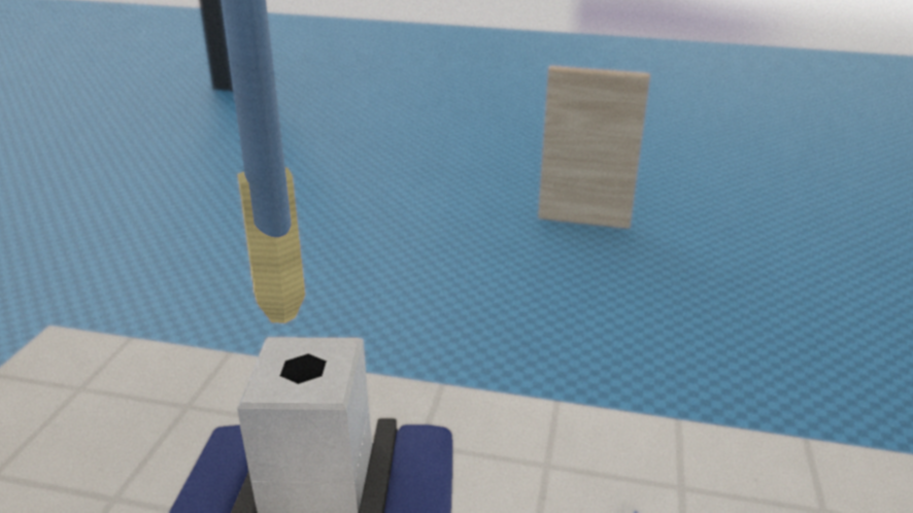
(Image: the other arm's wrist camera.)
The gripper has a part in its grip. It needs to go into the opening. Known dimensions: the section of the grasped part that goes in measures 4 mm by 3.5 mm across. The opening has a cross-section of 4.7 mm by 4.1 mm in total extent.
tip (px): (282, 317)
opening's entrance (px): (303, 368)
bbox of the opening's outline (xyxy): [279, 353, 326, 383]
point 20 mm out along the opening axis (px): (276, 175)
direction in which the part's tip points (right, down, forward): [0.01, 0.92, 0.40]
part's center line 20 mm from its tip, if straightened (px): (243, 55)
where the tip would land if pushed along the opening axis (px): (301, 441)
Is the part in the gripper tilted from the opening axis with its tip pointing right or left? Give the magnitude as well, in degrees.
left, 1°
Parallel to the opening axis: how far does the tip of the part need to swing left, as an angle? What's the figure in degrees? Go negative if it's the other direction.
-1
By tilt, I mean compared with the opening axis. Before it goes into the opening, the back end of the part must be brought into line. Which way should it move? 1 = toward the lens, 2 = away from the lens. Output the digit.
1
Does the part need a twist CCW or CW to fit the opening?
It needs a 23° twist CW.
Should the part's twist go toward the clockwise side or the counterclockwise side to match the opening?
clockwise
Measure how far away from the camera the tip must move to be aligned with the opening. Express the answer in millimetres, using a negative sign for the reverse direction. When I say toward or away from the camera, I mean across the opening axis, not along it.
10
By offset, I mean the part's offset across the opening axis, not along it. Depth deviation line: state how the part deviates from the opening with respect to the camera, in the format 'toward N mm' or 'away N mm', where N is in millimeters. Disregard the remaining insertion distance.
toward 10 mm
